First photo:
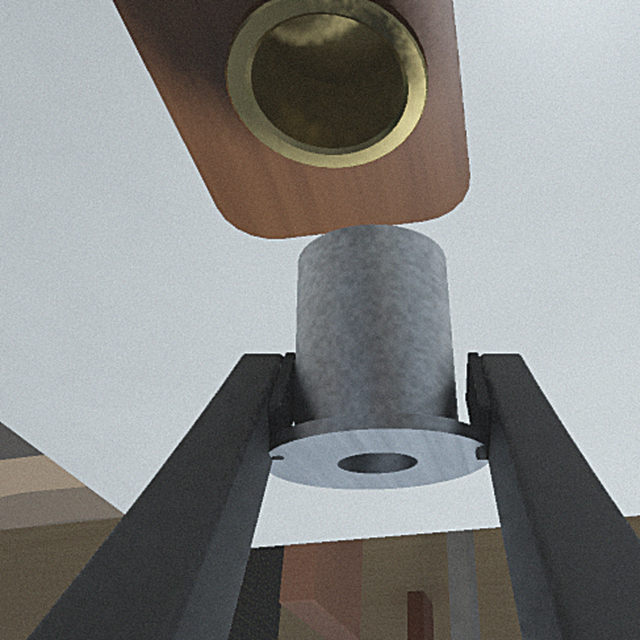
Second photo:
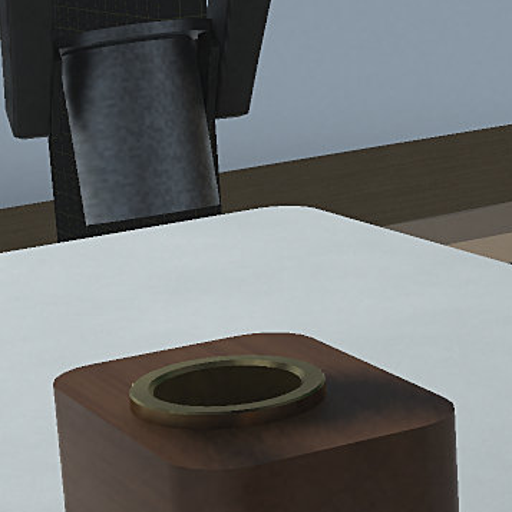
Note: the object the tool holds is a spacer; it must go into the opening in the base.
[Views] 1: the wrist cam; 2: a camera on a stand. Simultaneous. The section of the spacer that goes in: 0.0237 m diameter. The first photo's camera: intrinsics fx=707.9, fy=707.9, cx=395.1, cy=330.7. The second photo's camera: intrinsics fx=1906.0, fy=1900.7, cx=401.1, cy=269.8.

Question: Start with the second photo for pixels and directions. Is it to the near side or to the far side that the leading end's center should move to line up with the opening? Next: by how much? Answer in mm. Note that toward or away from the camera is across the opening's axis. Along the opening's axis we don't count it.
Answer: 11 mm to the near side
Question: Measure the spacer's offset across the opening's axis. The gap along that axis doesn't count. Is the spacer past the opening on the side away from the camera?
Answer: Yes
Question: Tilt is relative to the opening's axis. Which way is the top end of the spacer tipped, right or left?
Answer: It's tipped left.
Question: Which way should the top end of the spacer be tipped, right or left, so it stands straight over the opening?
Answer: It should be tipped right.
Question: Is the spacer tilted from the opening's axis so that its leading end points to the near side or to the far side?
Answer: near side
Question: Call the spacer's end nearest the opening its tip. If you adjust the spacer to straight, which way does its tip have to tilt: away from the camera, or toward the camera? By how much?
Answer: Away from the camera, 11 degrees
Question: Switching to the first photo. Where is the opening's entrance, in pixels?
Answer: (327, 90)
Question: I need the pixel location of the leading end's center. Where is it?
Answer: (372, 266)
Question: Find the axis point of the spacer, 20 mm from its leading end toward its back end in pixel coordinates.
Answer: (375, 382)
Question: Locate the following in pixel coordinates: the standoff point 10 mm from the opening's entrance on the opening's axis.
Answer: (323, 126)
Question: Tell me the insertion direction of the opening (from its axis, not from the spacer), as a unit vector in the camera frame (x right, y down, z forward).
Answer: [0.00, -0.80, 0.60]
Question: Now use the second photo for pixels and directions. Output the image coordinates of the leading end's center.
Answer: (153, 214)
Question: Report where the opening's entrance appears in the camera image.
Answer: (227, 382)
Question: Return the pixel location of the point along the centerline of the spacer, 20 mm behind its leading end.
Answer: (135, 102)
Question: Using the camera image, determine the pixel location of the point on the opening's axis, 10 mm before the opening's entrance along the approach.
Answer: (223, 327)
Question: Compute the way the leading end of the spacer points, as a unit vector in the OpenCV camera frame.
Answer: [0.15, 0.99, 0.06]
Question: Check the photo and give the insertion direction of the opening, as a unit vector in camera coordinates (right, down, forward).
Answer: [0.05, 0.97, 0.24]
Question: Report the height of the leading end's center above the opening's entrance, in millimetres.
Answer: 29
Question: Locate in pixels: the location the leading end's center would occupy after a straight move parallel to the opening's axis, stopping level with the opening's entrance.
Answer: (166, 370)
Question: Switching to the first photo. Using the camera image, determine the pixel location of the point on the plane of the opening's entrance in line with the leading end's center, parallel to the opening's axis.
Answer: (375, 150)
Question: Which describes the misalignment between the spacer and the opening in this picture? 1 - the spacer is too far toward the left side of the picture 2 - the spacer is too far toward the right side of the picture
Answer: 2
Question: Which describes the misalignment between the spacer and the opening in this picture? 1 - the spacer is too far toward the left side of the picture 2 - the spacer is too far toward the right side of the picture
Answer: 2
